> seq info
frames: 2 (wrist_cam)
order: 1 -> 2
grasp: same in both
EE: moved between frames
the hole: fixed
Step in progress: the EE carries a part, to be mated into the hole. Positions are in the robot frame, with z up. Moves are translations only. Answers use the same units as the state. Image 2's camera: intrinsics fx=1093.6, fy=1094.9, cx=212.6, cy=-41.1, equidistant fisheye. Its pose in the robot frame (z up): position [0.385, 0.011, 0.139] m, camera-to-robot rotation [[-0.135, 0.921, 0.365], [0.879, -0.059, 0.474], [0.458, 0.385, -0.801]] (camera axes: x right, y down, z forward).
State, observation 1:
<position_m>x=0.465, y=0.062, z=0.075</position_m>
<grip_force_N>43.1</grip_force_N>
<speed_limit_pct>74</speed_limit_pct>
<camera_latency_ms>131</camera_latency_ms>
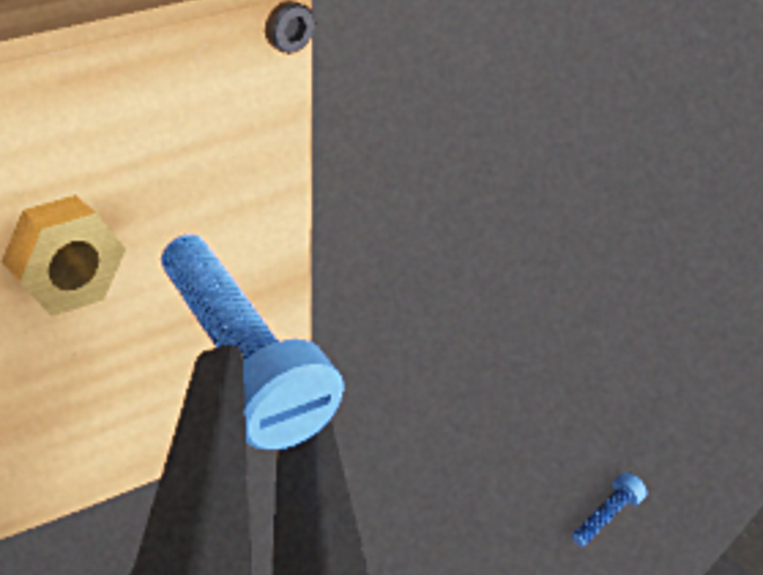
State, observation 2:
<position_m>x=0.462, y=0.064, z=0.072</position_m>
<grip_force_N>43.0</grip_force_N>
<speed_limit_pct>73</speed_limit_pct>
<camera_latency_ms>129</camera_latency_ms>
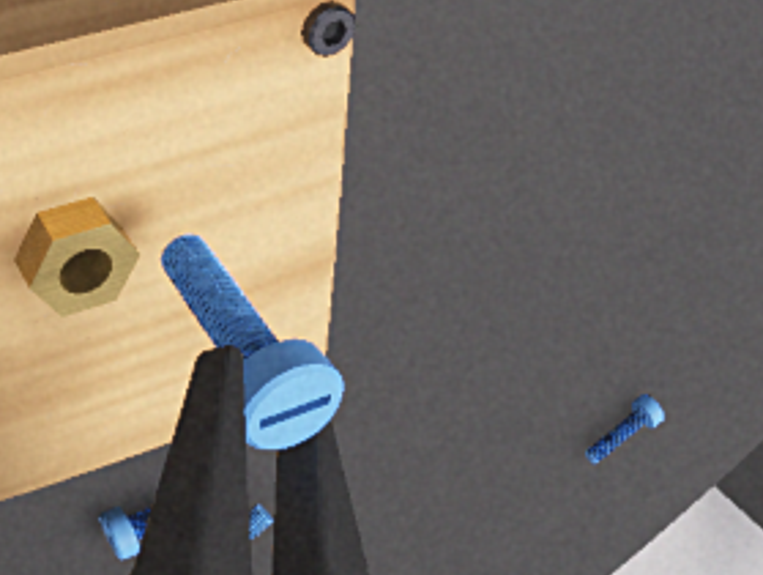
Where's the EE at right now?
x=0.462, y=0.064, z=0.072

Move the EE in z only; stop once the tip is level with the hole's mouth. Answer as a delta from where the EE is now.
x=0.000, y=0.000, z=-0.004

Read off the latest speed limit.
73%

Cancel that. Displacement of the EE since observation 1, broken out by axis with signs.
x=-0.003, y=0.002, z=-0.003
